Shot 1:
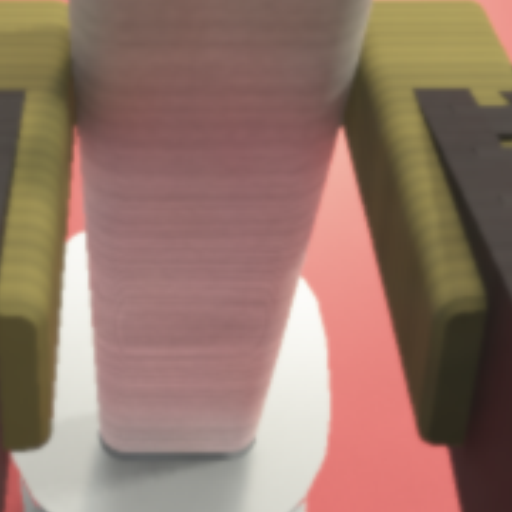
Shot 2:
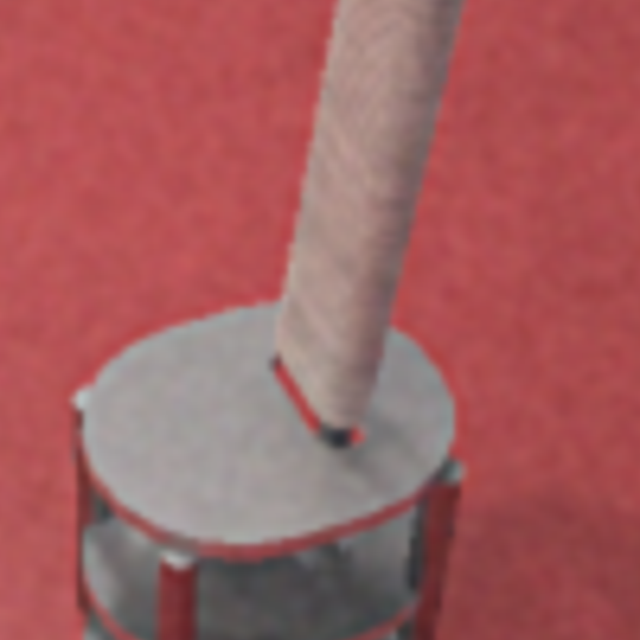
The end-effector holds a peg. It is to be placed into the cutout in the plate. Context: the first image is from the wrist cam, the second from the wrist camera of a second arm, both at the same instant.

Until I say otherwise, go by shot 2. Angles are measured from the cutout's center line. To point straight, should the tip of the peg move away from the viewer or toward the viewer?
away
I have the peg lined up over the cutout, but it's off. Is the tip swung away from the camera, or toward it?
Toward the camera.
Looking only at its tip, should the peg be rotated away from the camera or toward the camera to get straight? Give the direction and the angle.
Away from the camera, 2.5°
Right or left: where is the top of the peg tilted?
right
